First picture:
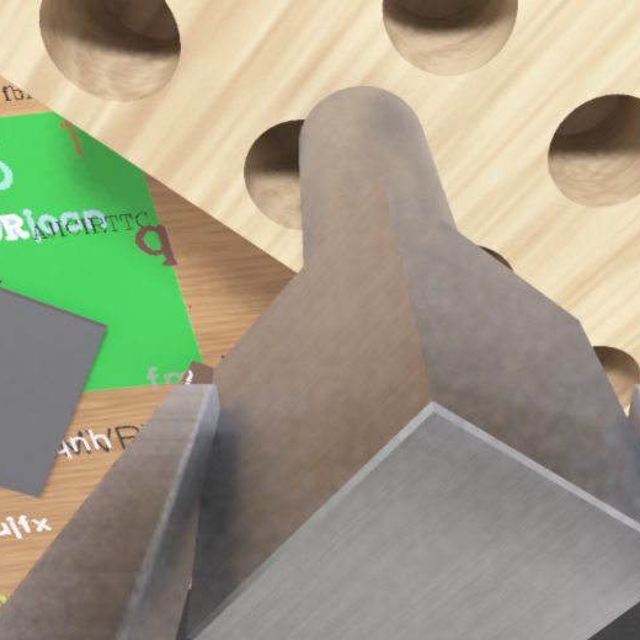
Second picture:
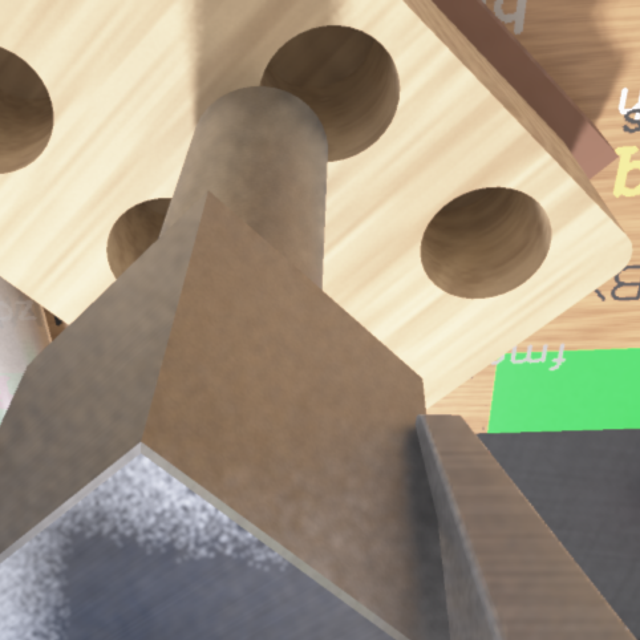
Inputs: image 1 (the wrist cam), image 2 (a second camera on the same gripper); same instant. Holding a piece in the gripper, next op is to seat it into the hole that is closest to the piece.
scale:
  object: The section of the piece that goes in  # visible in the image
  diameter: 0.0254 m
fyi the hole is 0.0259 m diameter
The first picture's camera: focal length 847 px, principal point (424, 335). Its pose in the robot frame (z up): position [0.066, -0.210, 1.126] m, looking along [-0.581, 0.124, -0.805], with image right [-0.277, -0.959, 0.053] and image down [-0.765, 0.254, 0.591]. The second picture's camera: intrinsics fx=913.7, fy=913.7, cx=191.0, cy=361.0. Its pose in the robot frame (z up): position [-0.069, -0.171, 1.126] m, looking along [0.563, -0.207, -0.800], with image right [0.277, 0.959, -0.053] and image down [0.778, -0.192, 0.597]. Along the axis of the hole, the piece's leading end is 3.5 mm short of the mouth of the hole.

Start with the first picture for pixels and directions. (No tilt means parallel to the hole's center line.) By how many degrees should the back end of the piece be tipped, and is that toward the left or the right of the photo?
5°, toward the left.
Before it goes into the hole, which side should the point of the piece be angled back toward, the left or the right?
It should be angled back toward the right.
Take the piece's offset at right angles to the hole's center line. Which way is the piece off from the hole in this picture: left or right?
right
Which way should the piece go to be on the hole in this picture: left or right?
left
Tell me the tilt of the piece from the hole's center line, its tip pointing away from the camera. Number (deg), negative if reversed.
+1
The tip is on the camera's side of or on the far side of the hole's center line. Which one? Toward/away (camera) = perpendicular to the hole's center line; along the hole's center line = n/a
Camera's side
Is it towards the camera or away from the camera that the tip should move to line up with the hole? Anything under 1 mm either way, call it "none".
Away
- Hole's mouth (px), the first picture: (305, 177)
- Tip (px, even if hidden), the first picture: (361, 143)
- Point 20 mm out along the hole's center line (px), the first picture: (299, 223)
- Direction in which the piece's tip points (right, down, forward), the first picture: [-0.14, -0.58, 0.80]
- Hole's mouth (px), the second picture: (328, 96)
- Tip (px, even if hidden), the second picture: (259, 148)
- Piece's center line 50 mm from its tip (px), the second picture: (233, 291)
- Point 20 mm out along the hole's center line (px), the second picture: (336, 140)
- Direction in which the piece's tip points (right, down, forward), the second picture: [0.14, -0.60, 0.79]
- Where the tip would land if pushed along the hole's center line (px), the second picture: (259, 141)
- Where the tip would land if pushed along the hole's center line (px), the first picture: (361, 136)
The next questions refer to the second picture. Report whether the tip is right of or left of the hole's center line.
Left
